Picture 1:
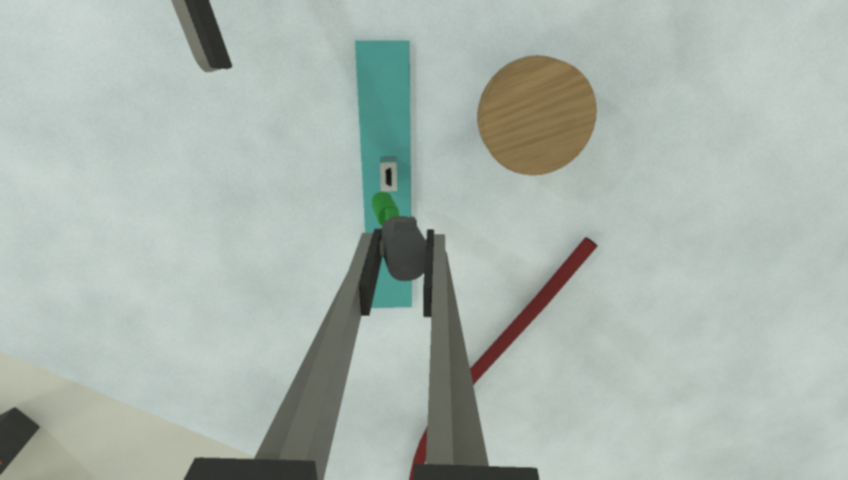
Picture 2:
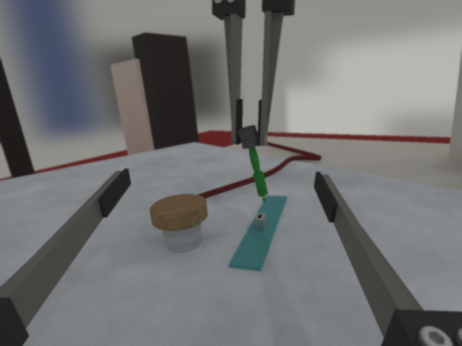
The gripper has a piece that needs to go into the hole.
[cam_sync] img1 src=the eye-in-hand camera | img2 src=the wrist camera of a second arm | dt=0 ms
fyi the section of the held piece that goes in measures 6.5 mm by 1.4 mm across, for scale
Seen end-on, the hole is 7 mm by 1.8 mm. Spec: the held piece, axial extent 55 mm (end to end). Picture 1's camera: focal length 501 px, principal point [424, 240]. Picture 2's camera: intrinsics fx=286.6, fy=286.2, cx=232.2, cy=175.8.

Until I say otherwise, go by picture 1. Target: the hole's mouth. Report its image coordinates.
[388, 177]
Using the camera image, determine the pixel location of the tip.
[379, 197]
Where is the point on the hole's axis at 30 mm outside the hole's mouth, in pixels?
[388, 206]
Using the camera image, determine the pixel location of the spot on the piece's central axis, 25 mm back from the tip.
[390, 219]
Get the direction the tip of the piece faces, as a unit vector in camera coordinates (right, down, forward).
[-0.21, -0.36, 0.91]
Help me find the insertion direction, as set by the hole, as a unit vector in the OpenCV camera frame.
[-0.06, -0.43, 0.90]
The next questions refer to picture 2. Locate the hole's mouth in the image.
[259, 216]
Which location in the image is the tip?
[264, 201]
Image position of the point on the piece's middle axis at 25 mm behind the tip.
[257, 169]
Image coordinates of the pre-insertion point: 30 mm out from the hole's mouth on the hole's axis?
[257, 177]
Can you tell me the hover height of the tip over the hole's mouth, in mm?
10
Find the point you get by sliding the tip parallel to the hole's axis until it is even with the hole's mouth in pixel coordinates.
[265, 214]
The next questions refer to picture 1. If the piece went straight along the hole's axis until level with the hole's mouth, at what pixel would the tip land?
[380, 188]
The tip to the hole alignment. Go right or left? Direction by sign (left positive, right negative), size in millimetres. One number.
-3
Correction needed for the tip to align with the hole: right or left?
Right
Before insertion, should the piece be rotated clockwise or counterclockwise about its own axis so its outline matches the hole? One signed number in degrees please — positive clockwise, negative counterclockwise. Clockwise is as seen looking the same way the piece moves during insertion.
0.0
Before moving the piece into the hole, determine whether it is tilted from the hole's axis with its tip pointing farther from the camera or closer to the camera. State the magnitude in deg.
4.3° farther
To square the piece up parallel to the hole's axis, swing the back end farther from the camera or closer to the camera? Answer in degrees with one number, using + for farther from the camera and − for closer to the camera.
4.3
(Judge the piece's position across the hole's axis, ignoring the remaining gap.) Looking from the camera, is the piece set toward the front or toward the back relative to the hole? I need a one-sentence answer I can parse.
It is set toward the back.
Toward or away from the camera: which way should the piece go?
Toward the camera
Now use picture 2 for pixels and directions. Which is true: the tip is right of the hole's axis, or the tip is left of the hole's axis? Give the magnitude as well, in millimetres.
4 mm right
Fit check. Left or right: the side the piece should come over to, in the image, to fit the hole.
Left
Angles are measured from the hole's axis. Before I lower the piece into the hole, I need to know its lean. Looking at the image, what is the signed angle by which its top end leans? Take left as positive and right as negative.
9.6°
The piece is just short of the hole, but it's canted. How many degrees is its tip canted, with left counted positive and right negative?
-9.6°
